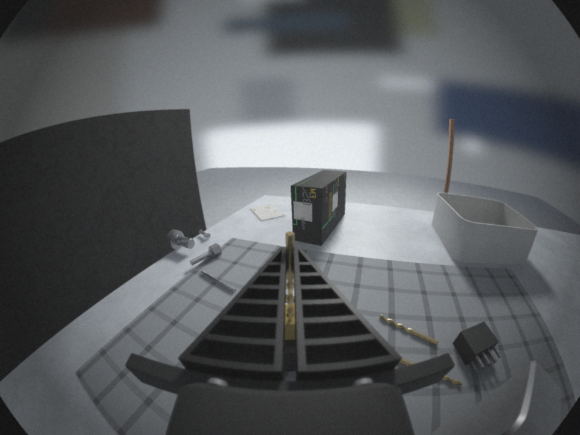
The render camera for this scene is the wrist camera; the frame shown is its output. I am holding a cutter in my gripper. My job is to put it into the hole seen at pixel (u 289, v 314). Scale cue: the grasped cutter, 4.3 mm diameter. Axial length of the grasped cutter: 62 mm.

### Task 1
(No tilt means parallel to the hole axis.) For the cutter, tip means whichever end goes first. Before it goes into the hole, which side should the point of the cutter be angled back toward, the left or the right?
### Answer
It should be angled back toward the right.
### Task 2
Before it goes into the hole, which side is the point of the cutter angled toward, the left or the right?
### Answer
It's angled toward the left.
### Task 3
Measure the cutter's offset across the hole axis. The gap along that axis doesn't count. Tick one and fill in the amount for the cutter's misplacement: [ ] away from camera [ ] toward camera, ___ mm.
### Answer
Toward camera, 4.4 mm
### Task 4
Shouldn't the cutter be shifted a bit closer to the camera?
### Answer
No
